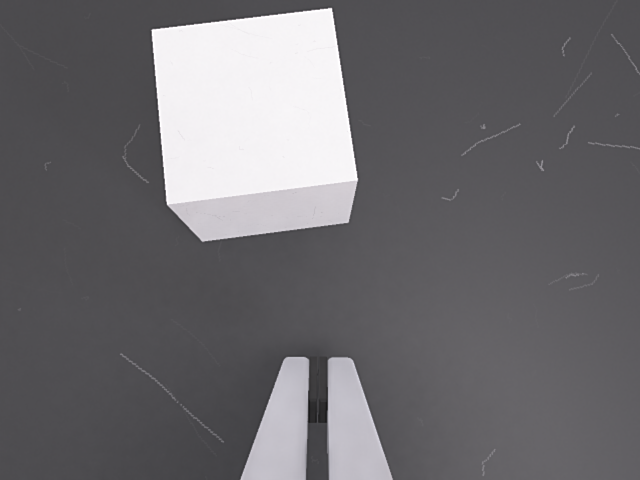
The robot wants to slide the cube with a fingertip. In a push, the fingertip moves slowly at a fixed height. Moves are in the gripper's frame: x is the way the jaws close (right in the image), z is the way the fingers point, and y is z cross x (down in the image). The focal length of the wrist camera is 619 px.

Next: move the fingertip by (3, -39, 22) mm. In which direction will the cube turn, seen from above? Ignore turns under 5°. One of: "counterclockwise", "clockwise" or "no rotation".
counterclockwise
